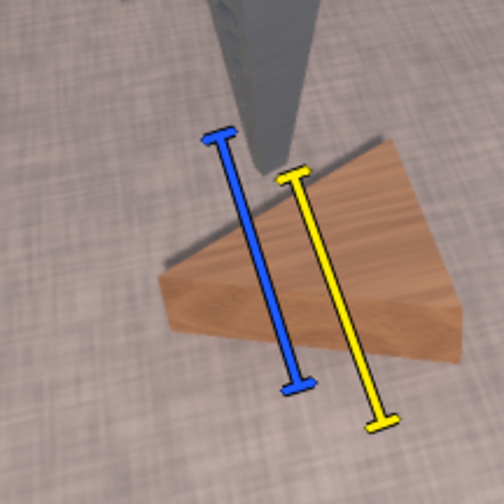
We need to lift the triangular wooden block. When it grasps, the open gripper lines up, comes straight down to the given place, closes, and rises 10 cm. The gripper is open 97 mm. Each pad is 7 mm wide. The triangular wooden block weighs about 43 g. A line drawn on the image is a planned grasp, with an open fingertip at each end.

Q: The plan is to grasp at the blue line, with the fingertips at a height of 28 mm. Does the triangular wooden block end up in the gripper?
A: No.
